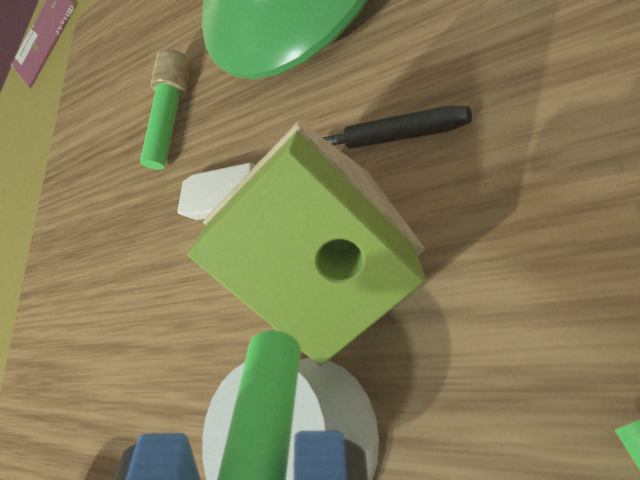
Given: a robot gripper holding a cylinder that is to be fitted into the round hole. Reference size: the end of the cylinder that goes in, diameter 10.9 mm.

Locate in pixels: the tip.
(274, 349)

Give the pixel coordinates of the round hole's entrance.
(340, 260)

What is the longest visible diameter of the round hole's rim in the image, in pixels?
46

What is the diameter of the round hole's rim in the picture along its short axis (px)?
41

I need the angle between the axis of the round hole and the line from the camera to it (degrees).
25

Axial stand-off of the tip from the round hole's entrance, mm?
23 mm

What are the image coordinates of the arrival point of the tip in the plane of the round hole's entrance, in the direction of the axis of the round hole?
(285, 294)

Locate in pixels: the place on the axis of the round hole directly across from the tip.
(340, 310)

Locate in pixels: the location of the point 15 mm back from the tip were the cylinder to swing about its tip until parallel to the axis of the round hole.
(265, 398)

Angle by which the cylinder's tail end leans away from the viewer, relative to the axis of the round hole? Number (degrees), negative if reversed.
10

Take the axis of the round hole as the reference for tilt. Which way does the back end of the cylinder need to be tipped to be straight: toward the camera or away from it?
The back end needs to be tipped toward the camera.

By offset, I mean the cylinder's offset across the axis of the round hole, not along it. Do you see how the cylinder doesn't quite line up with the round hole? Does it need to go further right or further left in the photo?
It needs to go further right.

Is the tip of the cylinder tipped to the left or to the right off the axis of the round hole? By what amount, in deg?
0°

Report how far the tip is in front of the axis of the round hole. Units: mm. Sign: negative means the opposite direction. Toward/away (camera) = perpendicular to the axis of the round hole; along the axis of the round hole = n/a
-11
